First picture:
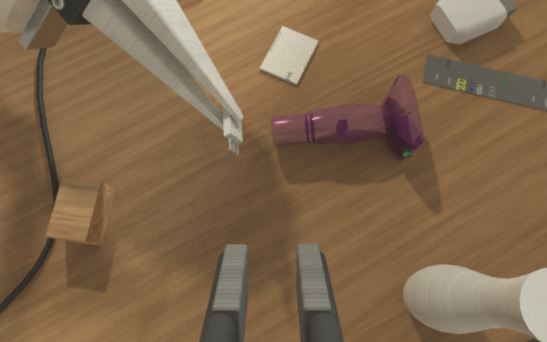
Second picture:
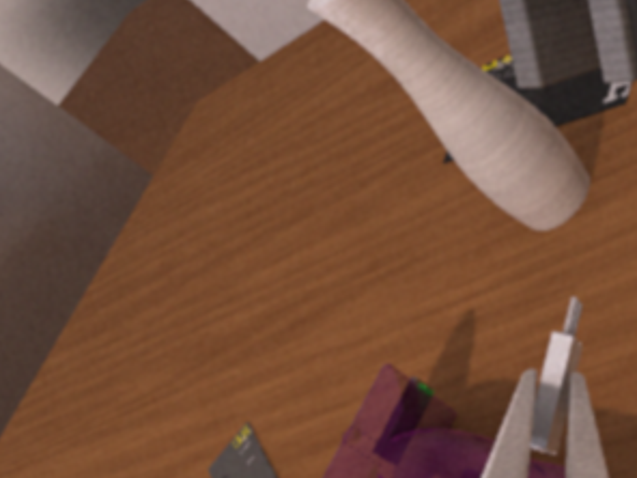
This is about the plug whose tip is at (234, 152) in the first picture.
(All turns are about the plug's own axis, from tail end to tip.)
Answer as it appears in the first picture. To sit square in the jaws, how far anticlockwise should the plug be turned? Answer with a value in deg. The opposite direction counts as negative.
13.5
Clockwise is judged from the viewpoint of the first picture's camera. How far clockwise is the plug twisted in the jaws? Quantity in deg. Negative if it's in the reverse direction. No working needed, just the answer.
13.5
